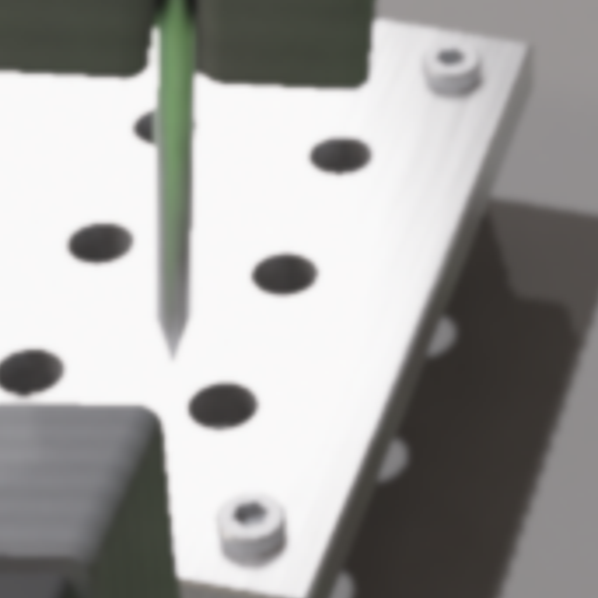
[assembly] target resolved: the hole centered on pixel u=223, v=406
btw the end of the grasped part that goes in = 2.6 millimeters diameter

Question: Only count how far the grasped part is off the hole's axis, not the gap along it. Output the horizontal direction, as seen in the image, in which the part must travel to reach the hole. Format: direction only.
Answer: right

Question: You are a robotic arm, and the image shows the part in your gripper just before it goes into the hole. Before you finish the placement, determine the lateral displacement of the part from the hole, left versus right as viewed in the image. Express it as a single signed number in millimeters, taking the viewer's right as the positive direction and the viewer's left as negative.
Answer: -3 mm

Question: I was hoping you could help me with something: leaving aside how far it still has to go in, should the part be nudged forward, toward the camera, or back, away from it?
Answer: back

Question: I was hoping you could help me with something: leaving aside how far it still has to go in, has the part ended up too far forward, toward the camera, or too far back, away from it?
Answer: forward

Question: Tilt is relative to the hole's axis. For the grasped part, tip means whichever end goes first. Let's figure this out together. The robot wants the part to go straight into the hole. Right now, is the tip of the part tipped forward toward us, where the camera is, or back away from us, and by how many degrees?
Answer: Forward toward us, 4.9 degrees.

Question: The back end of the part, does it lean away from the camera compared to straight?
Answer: Yes

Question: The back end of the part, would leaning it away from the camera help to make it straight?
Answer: No

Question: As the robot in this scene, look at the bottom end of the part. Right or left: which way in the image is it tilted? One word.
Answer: left

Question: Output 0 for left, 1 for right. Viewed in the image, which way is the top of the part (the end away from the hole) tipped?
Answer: 1

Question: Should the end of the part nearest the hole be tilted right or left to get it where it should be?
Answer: right
